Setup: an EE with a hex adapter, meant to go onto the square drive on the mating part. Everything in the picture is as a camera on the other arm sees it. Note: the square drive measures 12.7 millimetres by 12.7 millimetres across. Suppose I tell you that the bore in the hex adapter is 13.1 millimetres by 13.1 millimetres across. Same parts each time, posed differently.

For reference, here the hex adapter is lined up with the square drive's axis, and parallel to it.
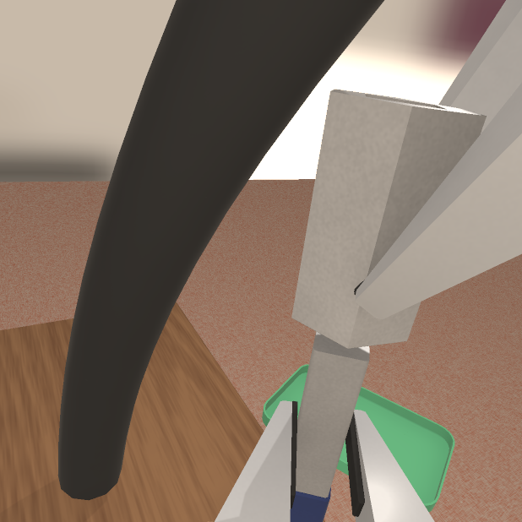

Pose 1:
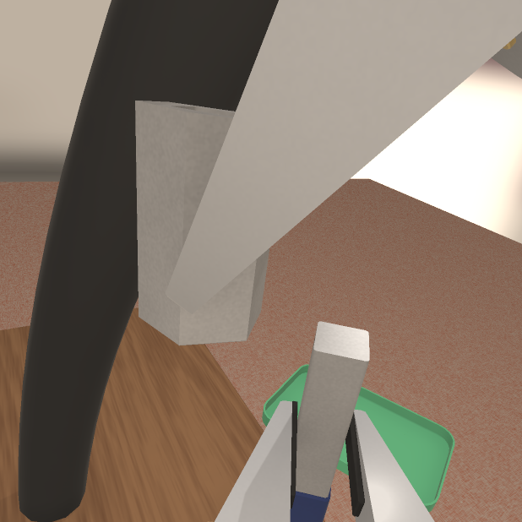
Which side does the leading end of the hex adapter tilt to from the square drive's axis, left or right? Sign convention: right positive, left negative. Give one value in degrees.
-1
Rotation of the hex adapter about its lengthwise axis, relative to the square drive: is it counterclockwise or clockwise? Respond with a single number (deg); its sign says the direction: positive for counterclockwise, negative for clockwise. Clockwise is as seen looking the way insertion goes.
-1
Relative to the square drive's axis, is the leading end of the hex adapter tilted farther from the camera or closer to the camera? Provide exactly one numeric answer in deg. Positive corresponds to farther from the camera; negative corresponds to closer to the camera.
-4
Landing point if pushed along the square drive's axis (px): [202, 318]

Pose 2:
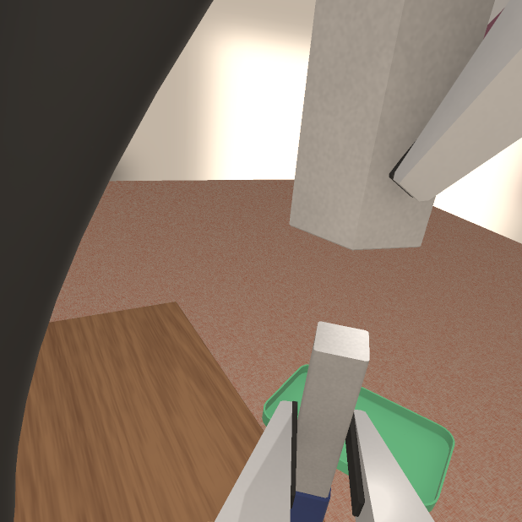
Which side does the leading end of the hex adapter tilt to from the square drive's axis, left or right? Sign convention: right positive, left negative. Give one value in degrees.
+1
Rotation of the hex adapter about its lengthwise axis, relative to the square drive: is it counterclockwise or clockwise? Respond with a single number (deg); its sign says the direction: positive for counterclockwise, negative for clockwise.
-1
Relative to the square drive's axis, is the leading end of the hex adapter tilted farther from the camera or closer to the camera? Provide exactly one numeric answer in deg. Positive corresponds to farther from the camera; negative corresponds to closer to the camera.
+1
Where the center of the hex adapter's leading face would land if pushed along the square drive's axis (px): [328, 337]

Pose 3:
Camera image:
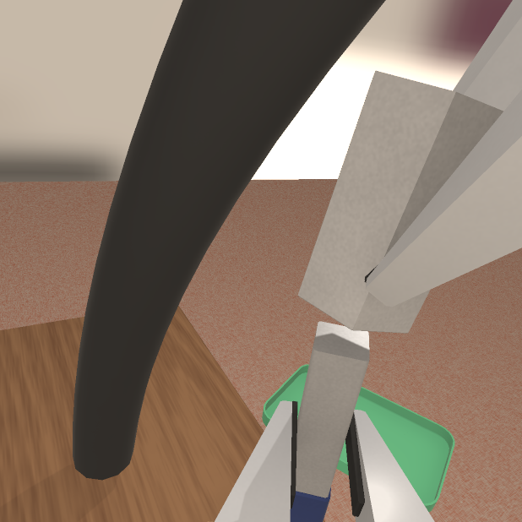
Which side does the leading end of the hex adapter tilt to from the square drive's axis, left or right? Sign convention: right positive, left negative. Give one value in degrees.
-8
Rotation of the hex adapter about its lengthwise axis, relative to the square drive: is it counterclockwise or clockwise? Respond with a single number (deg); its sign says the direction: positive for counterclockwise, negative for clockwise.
-1
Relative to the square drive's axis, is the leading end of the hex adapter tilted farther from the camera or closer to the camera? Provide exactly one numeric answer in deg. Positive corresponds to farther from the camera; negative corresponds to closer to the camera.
-5
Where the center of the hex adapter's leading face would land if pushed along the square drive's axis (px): [343, 335]

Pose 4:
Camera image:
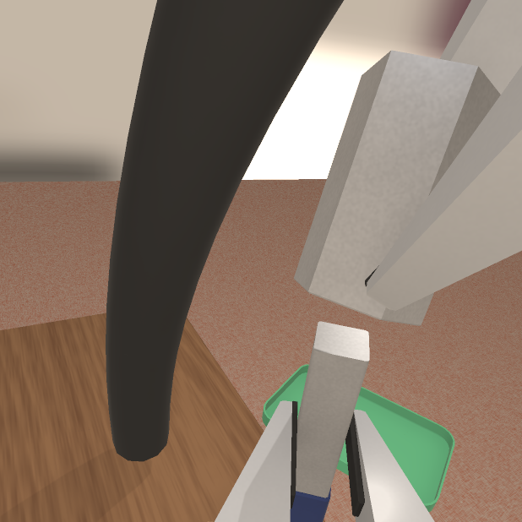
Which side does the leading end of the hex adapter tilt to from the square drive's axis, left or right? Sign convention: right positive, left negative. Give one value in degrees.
-6
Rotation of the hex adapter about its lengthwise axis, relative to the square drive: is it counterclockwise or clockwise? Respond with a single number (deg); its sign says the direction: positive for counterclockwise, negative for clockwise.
+15
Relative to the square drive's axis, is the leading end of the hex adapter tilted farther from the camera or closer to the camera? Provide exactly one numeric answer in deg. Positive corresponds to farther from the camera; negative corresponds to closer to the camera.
-21
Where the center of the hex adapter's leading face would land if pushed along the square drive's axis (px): [341, 350]
